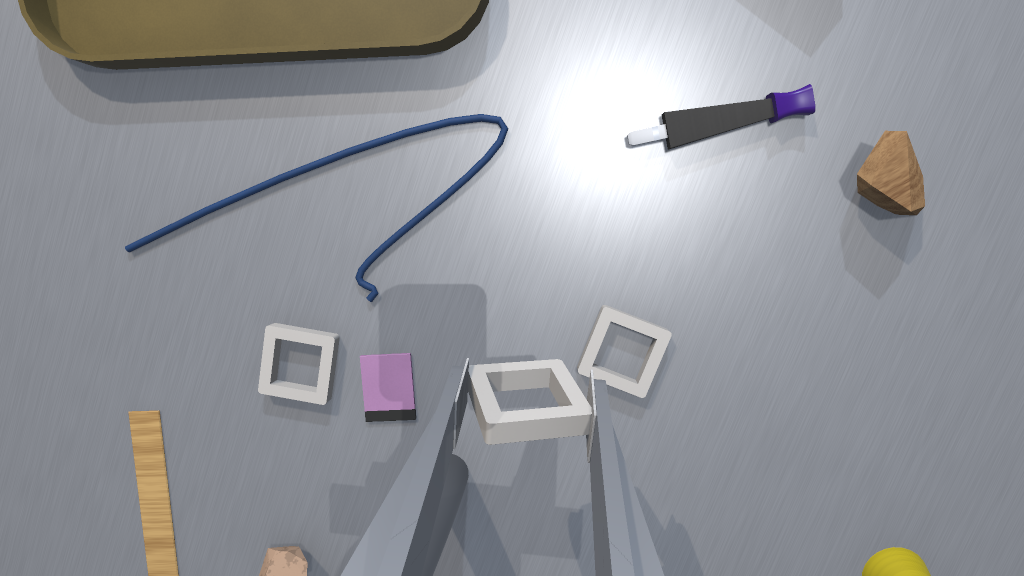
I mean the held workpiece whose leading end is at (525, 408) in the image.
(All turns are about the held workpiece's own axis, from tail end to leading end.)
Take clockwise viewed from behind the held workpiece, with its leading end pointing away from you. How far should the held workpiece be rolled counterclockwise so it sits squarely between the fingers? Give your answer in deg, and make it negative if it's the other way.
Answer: -18
